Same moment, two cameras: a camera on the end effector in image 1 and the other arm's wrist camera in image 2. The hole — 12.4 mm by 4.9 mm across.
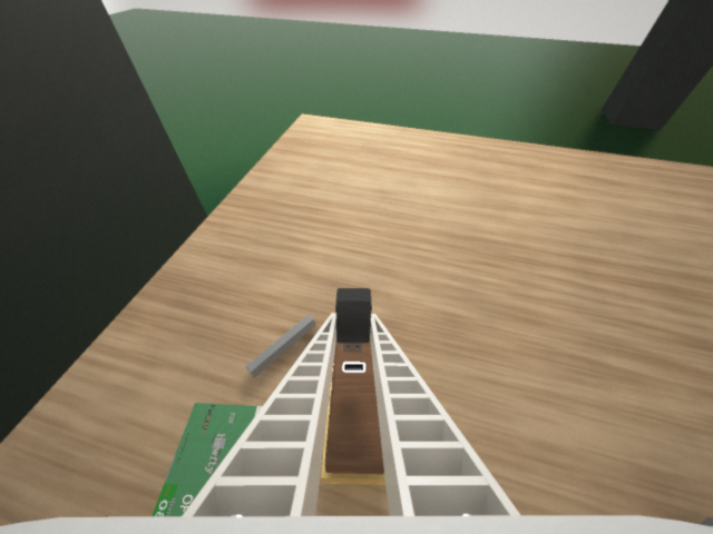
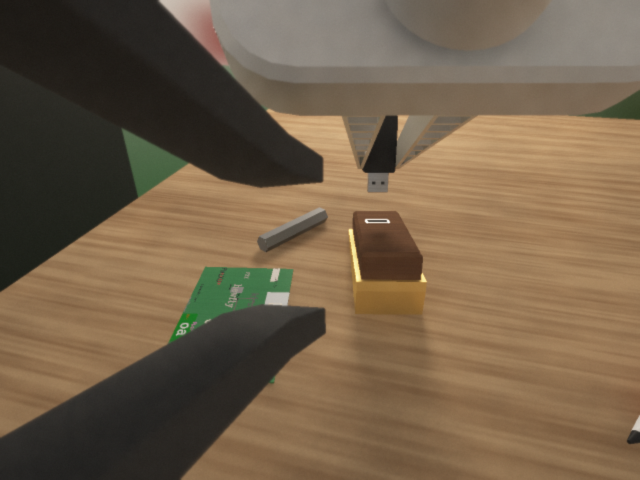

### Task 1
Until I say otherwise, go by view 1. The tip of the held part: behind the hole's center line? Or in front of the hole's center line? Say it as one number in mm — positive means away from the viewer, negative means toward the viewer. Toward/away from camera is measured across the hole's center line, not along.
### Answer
0.1

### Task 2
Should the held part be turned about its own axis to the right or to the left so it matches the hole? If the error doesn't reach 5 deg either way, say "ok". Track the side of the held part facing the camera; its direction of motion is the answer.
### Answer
ok
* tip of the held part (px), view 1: x=352, y=349
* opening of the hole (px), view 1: x=354, y=367
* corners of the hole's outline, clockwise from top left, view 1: x=344, y=363, x=363, y=363, x=363, y=370, x=344, y=370
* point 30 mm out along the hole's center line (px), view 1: x=354, y=337
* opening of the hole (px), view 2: x=377, y=221
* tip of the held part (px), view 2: x=377, y=191
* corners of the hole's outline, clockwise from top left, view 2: x=366, y=220, x=386, y=220, x=388, y=222, x=367, y=222
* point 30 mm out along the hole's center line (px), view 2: x=379, y=172
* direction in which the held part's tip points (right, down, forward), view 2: [-0.01, 0.95, 0.31]
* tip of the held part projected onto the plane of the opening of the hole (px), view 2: x=375, y=221
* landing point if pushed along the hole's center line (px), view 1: x=352, y=366

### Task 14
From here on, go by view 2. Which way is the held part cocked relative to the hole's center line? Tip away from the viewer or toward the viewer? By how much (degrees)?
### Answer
toward, 2 deg

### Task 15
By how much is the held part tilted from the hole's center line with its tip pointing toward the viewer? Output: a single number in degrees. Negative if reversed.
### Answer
2
